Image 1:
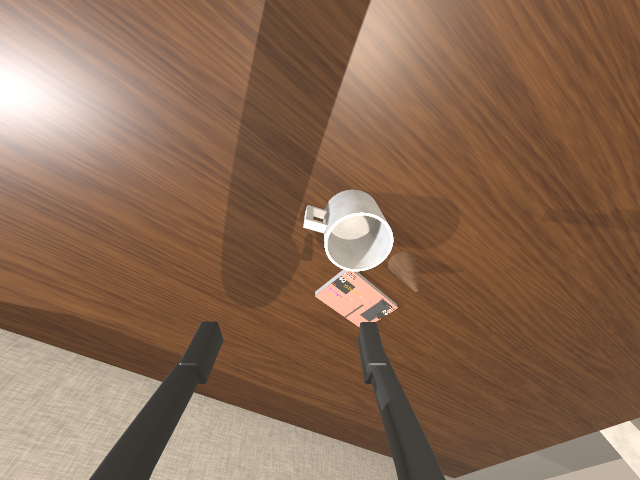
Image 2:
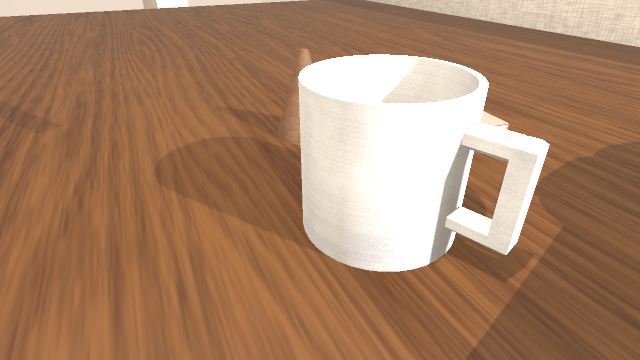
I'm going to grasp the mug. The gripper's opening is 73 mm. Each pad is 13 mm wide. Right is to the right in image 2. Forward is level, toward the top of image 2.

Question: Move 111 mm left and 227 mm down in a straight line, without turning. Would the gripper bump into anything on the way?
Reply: No
